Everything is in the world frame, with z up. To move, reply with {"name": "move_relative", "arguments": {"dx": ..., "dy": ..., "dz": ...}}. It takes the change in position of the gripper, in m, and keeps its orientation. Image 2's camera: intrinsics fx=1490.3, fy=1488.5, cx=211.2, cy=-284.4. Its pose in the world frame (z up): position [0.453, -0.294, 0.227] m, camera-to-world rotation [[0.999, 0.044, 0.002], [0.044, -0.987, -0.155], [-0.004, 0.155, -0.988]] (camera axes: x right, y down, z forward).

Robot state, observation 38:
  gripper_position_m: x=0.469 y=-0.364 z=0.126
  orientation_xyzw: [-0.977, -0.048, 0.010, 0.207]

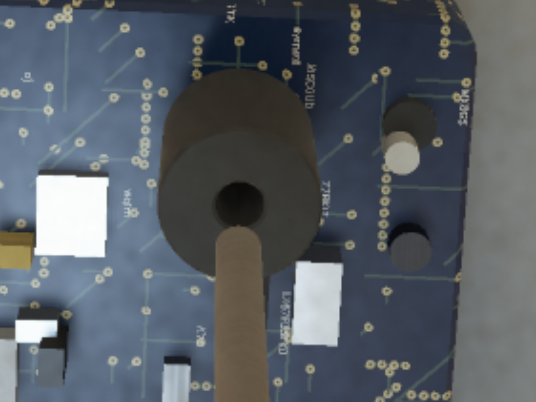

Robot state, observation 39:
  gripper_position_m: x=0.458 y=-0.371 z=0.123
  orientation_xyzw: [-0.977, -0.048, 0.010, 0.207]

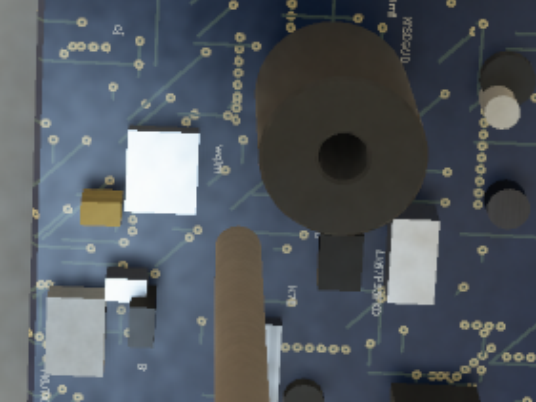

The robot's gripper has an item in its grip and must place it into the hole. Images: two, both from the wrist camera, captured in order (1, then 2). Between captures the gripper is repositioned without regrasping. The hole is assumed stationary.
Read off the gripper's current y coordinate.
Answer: -0.371
